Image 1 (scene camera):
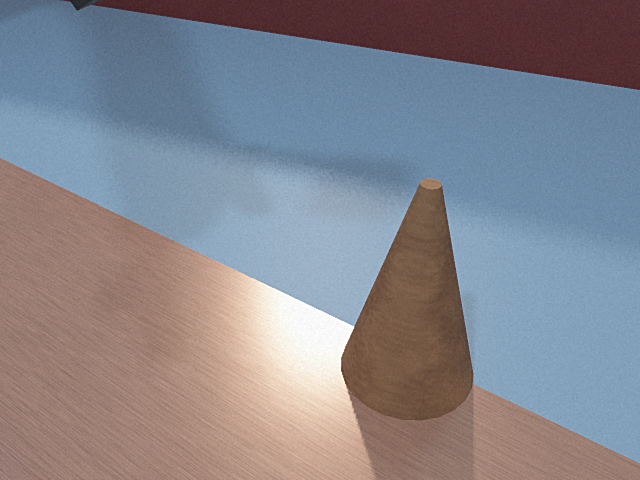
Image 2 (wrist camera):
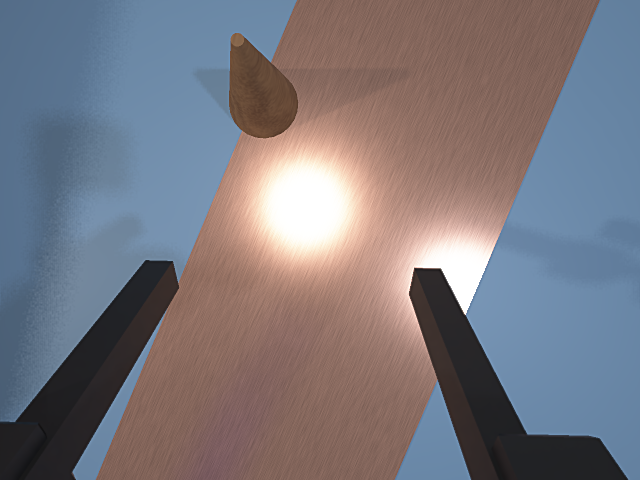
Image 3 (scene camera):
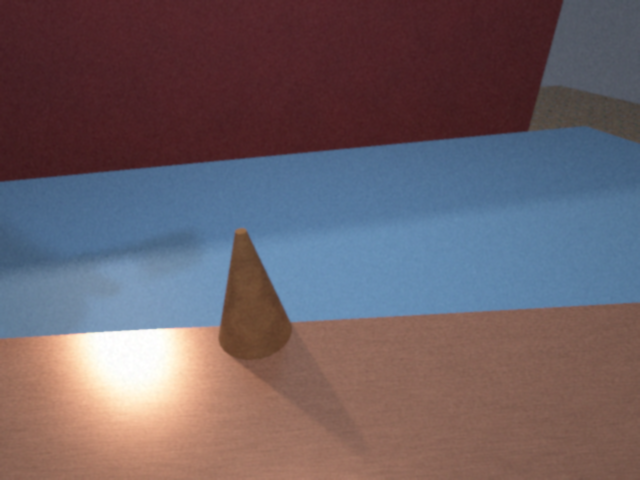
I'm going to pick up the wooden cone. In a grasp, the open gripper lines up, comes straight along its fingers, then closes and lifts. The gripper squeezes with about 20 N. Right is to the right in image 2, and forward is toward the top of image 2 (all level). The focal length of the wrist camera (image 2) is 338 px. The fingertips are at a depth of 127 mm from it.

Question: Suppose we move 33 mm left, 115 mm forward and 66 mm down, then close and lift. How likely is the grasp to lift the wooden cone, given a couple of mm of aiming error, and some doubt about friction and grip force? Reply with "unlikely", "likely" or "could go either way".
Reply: likely
